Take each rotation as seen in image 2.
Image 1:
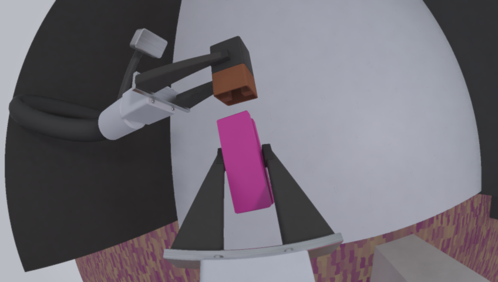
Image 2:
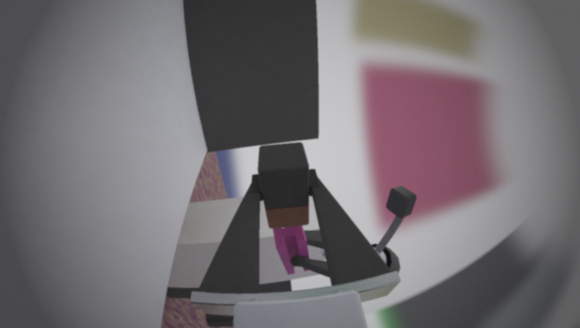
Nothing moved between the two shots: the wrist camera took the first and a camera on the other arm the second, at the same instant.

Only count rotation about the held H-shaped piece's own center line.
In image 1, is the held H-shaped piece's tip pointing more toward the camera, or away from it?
away

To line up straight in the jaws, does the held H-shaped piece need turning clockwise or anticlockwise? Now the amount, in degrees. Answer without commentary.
anticlockwise, 14.9°
